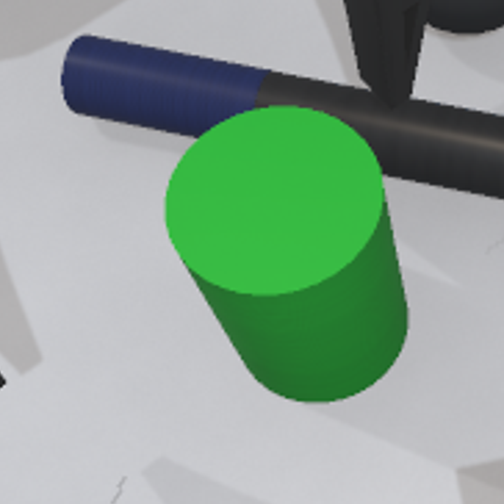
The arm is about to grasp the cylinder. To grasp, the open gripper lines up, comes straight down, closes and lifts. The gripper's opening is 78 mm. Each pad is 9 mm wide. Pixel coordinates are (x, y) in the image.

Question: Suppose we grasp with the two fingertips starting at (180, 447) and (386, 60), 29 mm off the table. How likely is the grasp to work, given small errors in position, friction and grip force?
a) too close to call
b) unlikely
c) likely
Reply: c
